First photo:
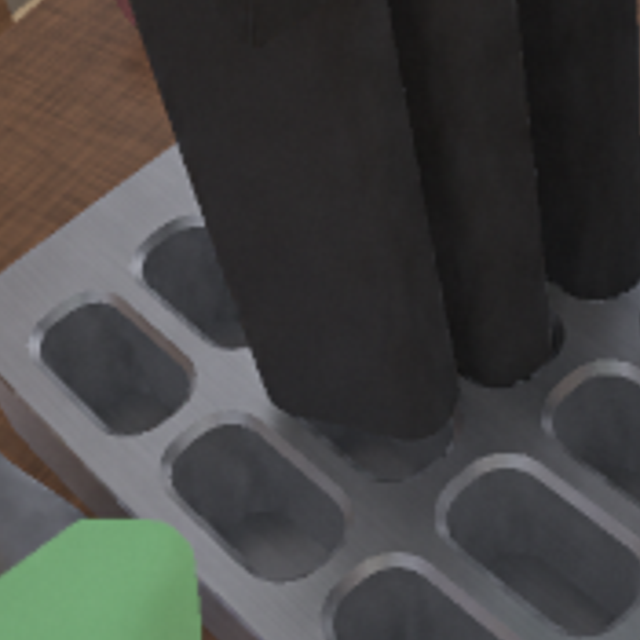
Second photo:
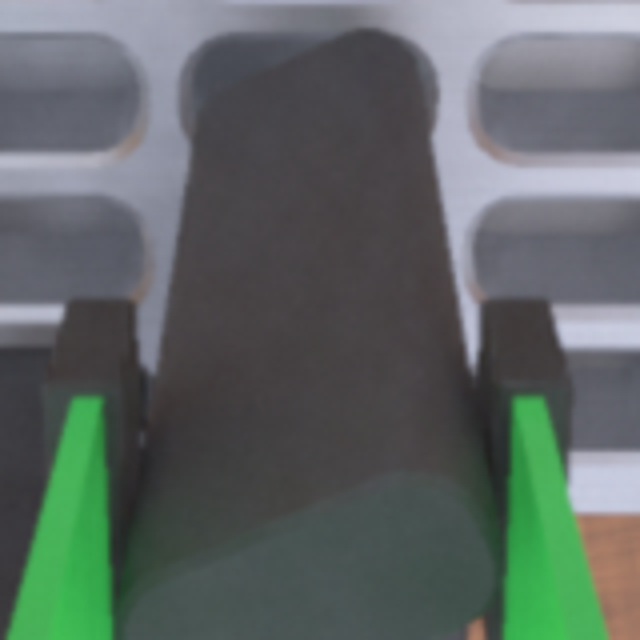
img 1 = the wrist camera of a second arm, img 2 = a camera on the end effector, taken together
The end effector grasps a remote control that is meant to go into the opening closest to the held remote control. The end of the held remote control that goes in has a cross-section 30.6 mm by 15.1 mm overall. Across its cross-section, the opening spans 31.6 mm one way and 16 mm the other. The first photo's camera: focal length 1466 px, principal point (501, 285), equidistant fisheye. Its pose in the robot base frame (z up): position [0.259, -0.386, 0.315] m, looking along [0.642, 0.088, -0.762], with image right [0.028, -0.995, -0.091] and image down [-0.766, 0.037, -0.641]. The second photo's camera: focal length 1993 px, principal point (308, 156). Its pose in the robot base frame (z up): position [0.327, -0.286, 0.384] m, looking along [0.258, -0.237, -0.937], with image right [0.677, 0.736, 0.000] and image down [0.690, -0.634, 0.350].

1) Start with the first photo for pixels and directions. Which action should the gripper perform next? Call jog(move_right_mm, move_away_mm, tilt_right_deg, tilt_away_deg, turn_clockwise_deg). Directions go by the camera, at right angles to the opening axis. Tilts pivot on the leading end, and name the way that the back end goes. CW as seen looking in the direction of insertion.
jog(-0.3, -0.2, 0, 0, 26)
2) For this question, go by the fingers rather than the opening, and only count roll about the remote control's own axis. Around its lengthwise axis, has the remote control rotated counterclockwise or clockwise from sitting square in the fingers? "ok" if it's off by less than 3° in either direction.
counterclockwise
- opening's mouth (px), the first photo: (362, 400)
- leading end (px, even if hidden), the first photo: (362, 390)
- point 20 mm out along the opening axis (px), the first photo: (340, 319)
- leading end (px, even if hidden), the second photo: (308, 108)
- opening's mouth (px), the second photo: (308, 100)
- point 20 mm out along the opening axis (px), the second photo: (308, 153)
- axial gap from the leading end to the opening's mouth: 2.2 mm
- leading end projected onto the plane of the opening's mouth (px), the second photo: (308, 103)
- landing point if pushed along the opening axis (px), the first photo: (364, 398)
